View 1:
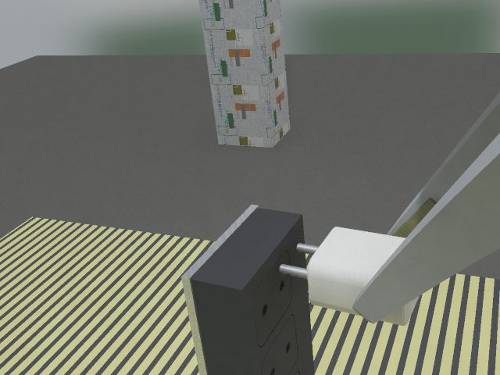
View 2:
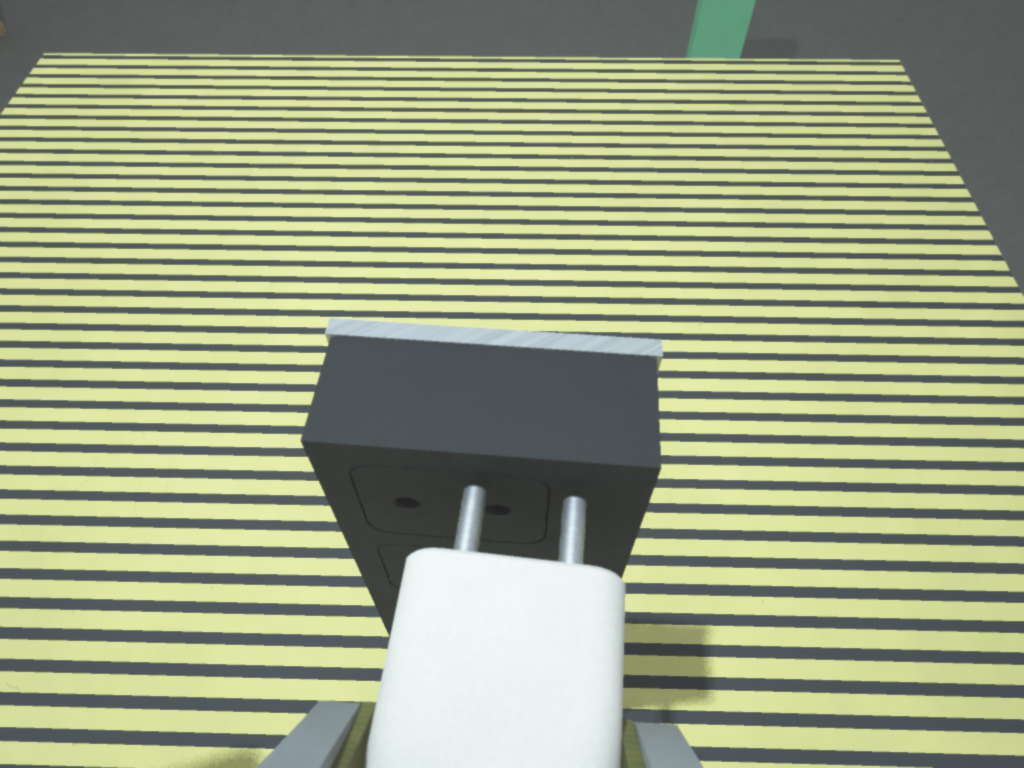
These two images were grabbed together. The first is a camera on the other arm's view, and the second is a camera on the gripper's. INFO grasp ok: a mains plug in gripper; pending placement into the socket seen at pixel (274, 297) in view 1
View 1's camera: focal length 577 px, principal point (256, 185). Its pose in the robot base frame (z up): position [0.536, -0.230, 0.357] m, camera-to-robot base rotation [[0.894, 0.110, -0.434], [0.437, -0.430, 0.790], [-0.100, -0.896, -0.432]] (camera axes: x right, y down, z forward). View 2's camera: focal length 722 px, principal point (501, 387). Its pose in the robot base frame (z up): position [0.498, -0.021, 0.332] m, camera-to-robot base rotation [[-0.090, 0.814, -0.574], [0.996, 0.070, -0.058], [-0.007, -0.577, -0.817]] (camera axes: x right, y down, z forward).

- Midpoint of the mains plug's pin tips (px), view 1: (289, 257)
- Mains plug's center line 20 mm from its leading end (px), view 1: (329, 265)
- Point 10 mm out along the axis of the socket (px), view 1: (294, 302)
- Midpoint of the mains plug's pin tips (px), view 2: (525, 494)
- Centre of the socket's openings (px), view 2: (452, 507)
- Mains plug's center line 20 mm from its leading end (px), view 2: (513, 597)
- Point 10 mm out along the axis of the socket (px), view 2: (446, 553)
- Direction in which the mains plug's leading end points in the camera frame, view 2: [0.12, -0.81, 0.57]
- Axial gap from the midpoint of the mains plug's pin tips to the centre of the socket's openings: 2.3 mm
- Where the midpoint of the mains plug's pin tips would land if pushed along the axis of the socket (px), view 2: (525, 483)
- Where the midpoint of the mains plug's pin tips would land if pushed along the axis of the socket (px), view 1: (284, 256)

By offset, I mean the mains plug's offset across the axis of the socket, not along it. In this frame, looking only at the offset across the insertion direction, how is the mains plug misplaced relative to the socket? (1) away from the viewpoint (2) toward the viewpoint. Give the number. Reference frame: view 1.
1

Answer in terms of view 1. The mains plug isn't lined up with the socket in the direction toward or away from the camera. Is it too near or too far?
Too far

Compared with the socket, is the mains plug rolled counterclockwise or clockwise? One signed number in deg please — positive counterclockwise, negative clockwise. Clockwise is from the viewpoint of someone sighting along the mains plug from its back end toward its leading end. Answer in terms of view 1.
0

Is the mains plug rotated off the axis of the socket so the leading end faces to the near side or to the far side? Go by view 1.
Far side

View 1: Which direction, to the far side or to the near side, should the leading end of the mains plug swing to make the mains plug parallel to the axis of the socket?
Near side

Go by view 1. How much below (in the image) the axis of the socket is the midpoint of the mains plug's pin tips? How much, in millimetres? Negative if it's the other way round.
-19.6
